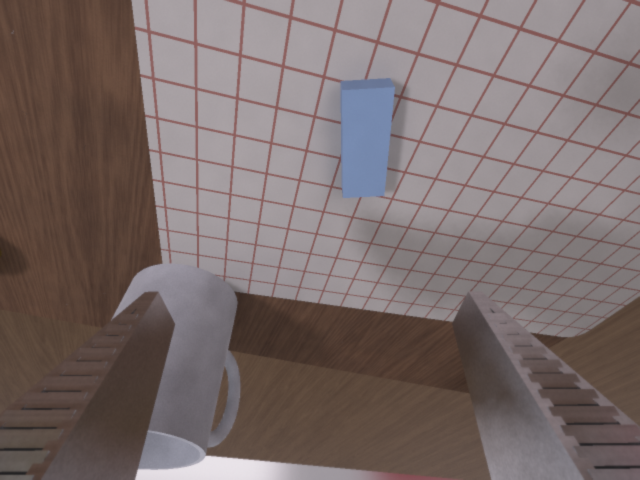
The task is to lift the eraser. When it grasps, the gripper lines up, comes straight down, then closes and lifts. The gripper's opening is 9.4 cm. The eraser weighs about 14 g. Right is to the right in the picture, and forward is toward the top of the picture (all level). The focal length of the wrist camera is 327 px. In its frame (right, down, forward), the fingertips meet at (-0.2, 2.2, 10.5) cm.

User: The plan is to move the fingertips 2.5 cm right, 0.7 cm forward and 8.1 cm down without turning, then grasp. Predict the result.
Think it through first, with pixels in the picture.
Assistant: Open fingertips: (268, 160) and (460, 161)
Their height above the table: 2.3 cm
Way in: clear.
Between the pads: nothing. They close 1.0 cm short of it.
Answer: The fingers miss it, and close on air.

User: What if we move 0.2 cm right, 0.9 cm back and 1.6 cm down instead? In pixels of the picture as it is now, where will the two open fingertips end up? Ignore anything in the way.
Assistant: (195, 285) and (445, 285)

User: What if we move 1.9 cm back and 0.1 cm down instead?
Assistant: (185, 337) and (443, 336)

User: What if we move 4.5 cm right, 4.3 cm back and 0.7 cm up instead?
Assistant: (311, 388) and (547, 386)
